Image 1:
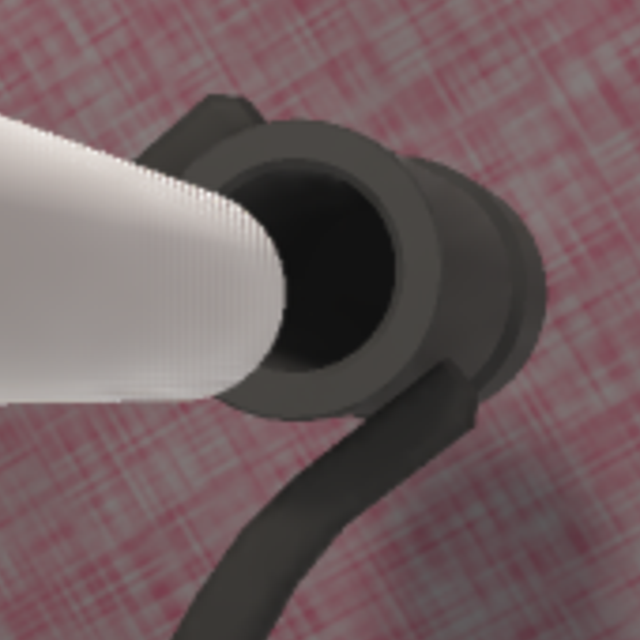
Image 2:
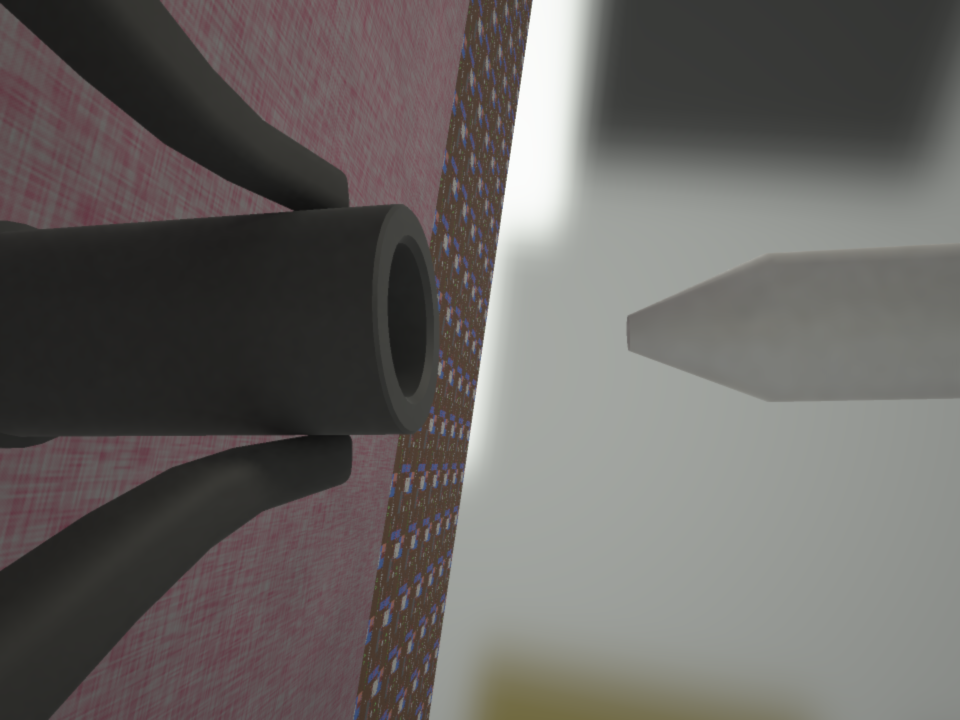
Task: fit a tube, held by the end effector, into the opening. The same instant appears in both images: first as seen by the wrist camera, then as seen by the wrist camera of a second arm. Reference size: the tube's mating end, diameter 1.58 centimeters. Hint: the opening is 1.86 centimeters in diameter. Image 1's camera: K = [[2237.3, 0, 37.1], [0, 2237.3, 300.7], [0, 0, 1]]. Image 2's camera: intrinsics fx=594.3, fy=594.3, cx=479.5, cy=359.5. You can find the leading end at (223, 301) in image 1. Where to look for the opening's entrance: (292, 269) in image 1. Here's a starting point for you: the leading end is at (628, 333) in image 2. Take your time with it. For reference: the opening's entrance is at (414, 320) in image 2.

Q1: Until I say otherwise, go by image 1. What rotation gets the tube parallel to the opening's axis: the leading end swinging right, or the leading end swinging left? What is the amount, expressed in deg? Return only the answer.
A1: 0°
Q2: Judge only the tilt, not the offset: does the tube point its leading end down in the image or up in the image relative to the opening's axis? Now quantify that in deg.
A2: 1° down
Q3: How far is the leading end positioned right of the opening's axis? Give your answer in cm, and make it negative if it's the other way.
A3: 0.0
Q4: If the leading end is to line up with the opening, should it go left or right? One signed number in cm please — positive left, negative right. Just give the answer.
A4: 0.0
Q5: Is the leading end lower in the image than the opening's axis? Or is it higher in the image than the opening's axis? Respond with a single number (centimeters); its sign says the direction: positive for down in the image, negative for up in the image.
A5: 0.4
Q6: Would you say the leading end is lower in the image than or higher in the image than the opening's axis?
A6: lower
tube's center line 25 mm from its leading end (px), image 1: (141, 288)
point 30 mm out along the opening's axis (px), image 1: (213, 254)
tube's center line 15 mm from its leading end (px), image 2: (773, 327)
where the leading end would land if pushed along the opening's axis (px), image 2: (408, 340)
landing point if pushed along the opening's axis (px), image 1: (287, 308)
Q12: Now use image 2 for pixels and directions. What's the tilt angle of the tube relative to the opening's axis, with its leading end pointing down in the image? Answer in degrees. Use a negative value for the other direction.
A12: 0
